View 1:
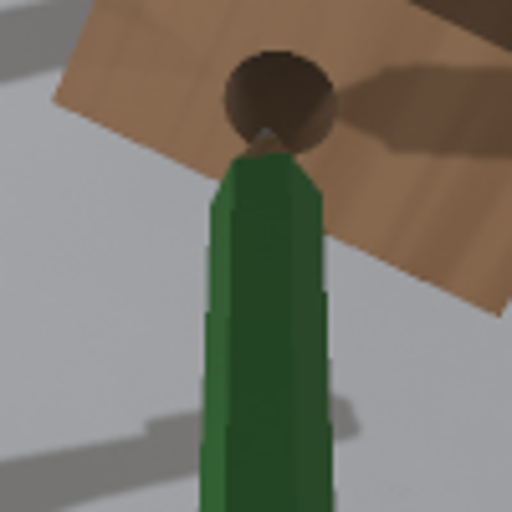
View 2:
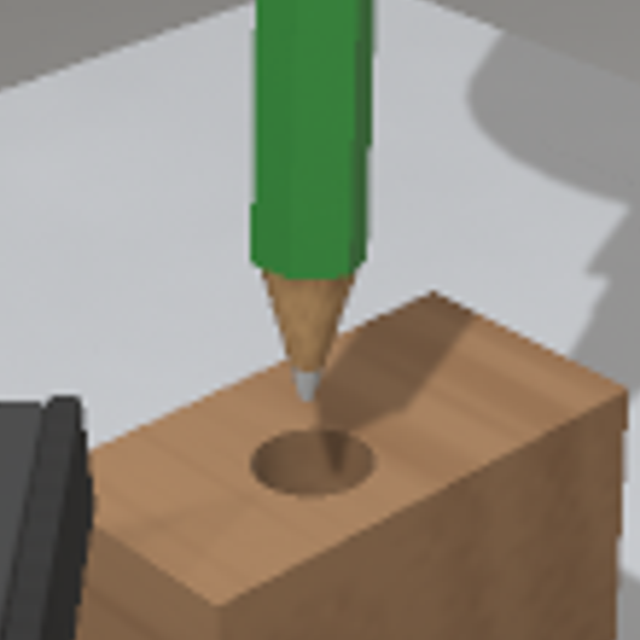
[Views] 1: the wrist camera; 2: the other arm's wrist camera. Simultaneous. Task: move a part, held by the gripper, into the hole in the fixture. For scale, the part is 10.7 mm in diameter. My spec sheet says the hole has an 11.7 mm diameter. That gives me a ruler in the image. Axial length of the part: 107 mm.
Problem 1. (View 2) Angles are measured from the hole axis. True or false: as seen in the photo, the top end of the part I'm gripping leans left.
False
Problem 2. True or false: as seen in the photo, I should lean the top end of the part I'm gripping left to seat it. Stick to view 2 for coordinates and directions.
True
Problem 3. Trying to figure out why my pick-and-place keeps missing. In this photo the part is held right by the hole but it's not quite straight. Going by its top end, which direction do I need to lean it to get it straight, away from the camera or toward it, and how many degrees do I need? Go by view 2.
Toward the camera, 9°
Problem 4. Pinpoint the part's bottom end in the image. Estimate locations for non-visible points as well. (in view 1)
[266, 134]
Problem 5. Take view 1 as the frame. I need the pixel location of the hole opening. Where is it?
[280, 104]
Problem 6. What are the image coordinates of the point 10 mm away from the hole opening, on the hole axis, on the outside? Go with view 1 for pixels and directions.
[264, 152]
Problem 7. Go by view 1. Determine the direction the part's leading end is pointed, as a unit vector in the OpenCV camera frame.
[0.00, -0.64, 0.77]
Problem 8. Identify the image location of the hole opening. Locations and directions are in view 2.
[313, 462]
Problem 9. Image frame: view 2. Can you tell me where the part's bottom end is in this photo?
[306, 399]
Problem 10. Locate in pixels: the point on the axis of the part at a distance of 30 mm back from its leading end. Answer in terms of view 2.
[313, 81]
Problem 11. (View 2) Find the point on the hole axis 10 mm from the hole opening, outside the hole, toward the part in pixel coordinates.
[310, 369]
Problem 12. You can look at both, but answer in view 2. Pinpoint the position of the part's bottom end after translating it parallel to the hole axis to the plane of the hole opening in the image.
[308, 463]
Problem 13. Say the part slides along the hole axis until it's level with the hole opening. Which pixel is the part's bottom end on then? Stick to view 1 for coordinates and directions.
[277, 100]
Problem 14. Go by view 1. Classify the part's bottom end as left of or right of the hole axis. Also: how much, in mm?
Left, 0.4 mm
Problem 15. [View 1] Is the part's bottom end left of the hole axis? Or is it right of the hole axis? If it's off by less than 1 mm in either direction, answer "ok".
ok
